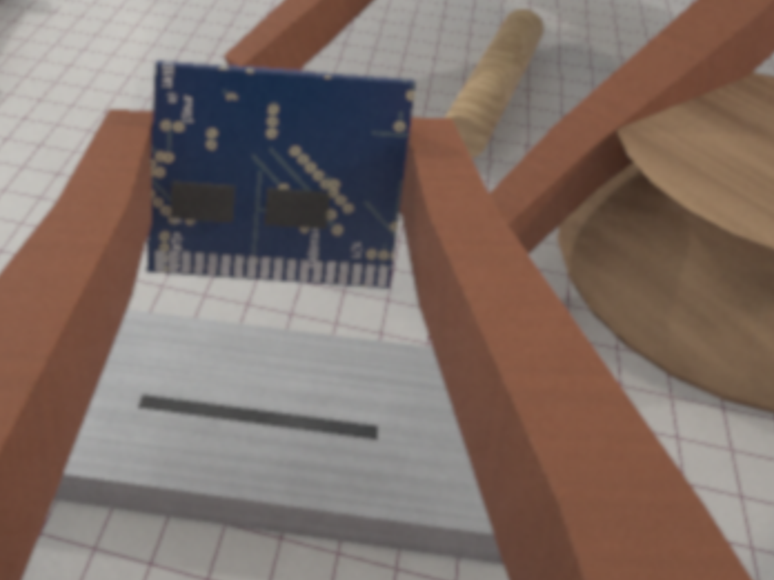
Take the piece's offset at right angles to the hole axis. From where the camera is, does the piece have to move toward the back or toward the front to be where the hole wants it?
front
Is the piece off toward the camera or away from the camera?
away from the camera
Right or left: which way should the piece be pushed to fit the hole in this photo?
It should be pushed to the left.
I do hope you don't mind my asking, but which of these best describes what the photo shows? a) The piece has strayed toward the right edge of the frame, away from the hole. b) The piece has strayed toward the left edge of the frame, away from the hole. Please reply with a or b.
a
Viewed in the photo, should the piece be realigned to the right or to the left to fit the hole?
Left
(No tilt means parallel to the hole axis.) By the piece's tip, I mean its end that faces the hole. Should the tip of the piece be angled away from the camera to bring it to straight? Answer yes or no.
yes
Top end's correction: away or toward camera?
toward
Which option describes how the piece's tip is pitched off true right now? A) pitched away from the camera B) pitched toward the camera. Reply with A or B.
B
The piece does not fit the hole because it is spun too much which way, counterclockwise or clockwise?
counterclockwise
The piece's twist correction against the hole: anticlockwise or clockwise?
The twist correction is clockwise.
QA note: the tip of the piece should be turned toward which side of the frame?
Right
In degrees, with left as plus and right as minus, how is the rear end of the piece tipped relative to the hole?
-1.8°
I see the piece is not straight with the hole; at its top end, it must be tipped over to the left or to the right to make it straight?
It must be tipped to the left.
